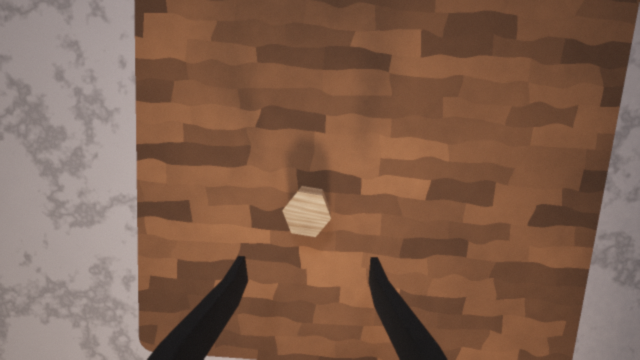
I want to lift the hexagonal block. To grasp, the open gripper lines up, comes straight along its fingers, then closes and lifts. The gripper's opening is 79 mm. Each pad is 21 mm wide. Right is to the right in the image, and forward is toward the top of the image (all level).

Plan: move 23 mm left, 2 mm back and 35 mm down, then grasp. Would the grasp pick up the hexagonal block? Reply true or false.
false

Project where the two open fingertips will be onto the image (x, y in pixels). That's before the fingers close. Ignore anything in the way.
(231, 251) and (331, 252)

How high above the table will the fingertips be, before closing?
35 mm
